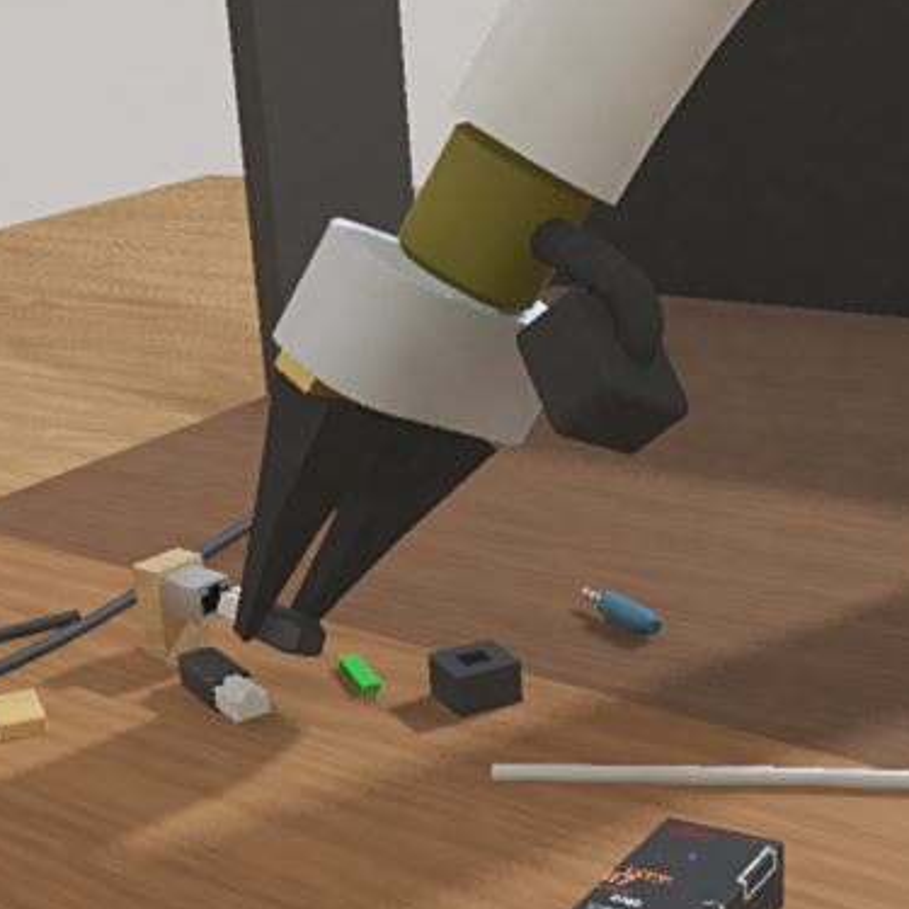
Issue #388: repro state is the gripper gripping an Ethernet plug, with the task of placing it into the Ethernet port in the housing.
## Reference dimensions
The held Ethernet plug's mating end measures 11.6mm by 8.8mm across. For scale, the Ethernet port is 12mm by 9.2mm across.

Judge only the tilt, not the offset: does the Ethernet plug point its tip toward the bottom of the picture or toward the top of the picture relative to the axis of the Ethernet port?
Up
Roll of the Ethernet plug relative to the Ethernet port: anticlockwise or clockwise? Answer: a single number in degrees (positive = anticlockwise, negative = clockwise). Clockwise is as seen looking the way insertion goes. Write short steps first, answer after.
Across its tip, its midline runs from (230, 616) to (237, 591)
Matched to the Ethernet port, that would run from (235, 616) to (232, 591)
So it's rolled about 25° clockwise
Answer: -25
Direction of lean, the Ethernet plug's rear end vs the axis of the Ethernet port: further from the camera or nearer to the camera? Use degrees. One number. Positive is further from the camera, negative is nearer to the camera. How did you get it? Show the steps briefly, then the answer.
If it were straight, the Ethernet plug would be seen about 43° from end-on
It's seen about 35° from end-on
Its rear end leans 43 - 35 = 8° nearer to the camera, so its tip points further from the camera
Answer: -8
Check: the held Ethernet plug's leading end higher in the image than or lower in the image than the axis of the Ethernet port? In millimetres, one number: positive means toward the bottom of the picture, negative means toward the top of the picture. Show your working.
Tip at (233, 604), Ethernet port at (215, 600)
Gap along the axis ≈ 9.4 mm
Pushed straight in, it lands at (215, 598)
Its miss has a component of 2.5 px toward the top of the picture
Scale that way ≈ 3.04 px/mm
Offset = 2.5 / 3.04 = 0.8 mm
Answer: -0.8
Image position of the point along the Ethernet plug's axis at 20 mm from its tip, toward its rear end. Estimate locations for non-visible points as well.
(266, 620)
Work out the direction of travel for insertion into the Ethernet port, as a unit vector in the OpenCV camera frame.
[-0.70, -0.20, 0.69]
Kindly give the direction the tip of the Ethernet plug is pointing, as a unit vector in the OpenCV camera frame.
[-0.56, -0.25, 0.79]
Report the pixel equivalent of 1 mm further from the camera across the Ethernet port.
2.2
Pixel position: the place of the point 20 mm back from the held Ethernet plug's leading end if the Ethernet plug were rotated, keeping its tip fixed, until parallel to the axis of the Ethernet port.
(274, 616)
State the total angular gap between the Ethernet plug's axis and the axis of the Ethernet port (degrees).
10
